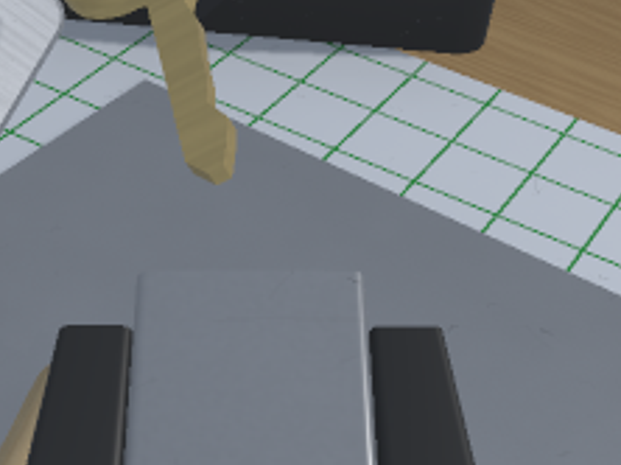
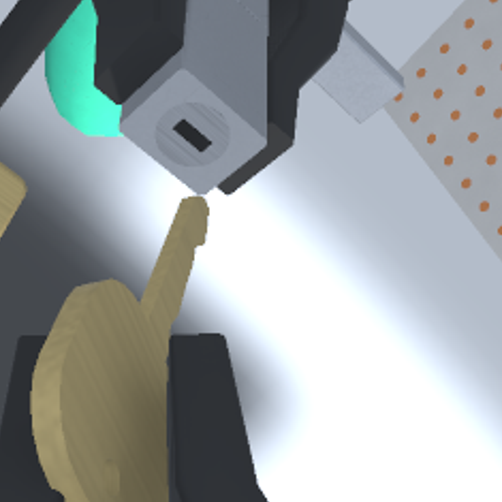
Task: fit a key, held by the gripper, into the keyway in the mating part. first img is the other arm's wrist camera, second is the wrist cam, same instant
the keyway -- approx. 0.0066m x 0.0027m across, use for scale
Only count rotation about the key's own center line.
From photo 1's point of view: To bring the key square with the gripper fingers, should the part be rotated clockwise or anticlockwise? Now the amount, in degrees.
anticlockwise, 21.5°

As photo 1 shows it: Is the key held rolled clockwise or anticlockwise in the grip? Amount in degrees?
clockwise, 21.5°

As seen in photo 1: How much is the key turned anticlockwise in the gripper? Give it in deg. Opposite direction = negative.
-21.5

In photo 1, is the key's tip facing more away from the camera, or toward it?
toward

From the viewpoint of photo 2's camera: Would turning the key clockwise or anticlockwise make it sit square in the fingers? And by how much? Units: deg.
clockwise, 21.5°
